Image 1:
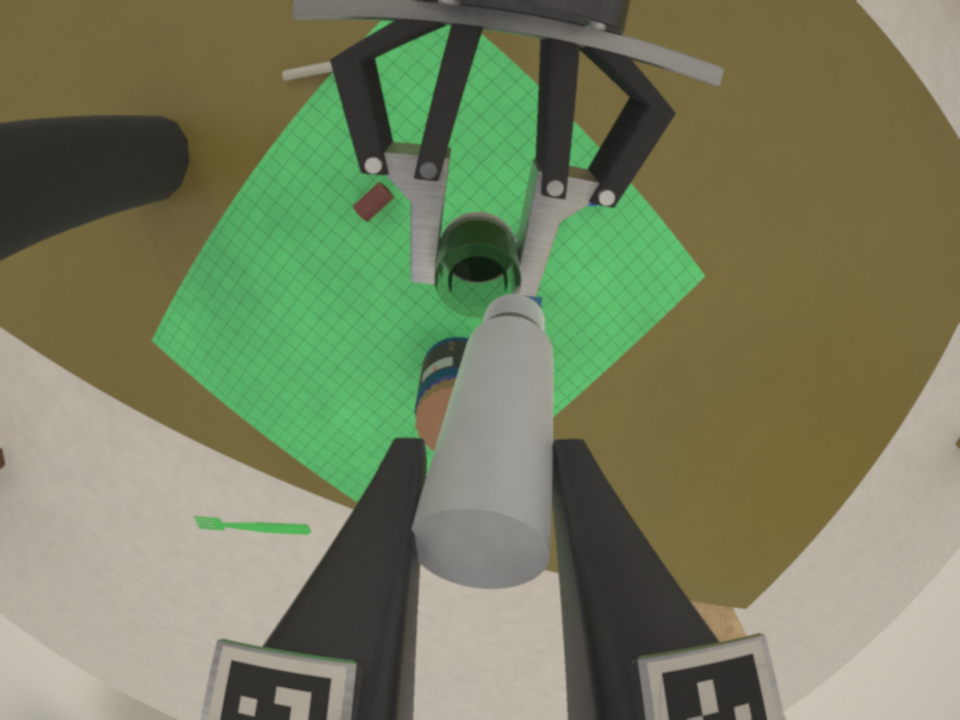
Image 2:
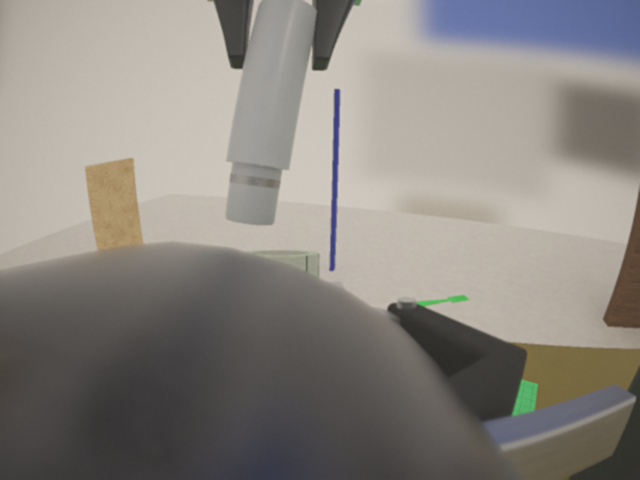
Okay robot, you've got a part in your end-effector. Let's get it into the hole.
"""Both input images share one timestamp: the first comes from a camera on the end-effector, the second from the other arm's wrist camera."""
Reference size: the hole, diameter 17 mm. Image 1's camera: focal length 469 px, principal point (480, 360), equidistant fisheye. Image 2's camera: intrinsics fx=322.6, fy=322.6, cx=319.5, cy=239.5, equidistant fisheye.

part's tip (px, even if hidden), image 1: (514, 320)
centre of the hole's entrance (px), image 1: (477, 282)
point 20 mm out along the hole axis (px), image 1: (477, 324)
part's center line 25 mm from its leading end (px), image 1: (507, 370)
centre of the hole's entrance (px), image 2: (280, 252)
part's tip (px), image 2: (249, 220)
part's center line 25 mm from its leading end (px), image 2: (260, 144)
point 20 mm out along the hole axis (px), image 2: (280, 188)
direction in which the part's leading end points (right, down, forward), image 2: [-0.16, 0.97, 0.16]
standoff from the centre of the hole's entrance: 9.9 mm
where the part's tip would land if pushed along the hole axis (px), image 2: (249, 251)
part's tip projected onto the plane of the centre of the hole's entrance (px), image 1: (512, 300)

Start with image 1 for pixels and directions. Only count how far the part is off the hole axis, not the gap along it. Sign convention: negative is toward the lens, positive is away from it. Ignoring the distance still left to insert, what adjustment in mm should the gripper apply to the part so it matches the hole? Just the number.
-6.8

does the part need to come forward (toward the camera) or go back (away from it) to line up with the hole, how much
forward, 6.8 mm

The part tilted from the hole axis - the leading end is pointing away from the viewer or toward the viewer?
away

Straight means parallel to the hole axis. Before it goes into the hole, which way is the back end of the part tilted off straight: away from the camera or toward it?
The back end is tilted 9° toward the camera.

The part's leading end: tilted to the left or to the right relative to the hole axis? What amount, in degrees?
7° right

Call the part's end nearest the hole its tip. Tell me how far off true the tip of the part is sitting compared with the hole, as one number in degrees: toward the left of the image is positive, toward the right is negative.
-7°

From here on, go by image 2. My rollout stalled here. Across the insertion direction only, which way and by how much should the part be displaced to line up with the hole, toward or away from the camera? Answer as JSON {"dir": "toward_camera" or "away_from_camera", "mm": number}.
{"dir": "toward_camera", "mm": 6.3}

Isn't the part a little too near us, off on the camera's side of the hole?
No
